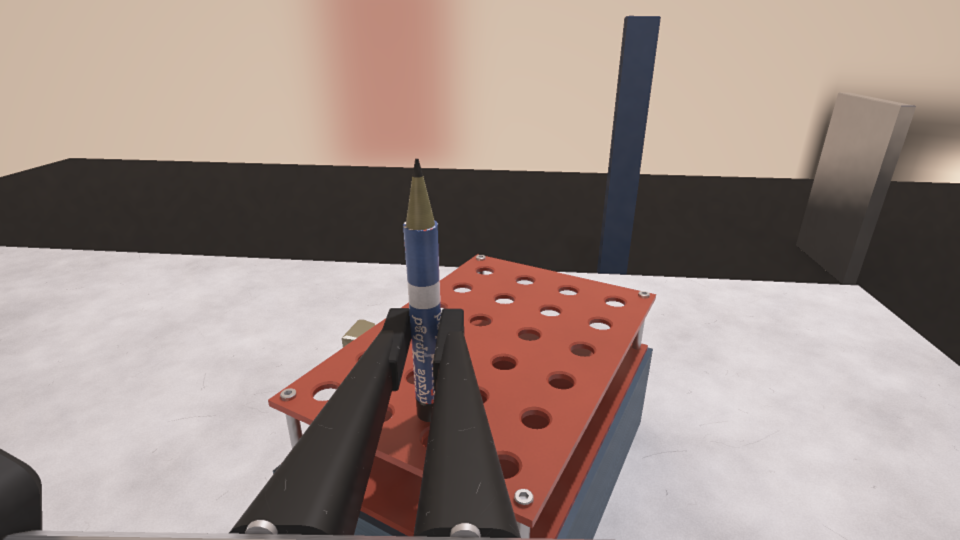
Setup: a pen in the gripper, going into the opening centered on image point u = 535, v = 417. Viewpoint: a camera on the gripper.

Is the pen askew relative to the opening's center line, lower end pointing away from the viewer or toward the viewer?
Away
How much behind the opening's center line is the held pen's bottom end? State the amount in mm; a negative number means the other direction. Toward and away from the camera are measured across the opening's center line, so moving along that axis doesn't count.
-0.7
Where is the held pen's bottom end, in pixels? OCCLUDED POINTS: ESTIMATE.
[430, 414]
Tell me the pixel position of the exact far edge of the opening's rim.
[534, 408]
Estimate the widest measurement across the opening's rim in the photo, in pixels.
29 px
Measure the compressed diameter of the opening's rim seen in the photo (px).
19 px
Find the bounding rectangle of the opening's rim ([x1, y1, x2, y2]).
[521, 408, 550, 427]
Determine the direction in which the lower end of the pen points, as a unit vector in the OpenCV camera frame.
[0.00, 0.89, 0.46]
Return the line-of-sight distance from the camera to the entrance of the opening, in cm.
20.3 cm
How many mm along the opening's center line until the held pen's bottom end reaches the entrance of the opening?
1.7 mm
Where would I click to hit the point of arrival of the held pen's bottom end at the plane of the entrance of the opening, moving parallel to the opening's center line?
[431, 417]
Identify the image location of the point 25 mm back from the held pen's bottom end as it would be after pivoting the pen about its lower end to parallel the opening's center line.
[428, 357]
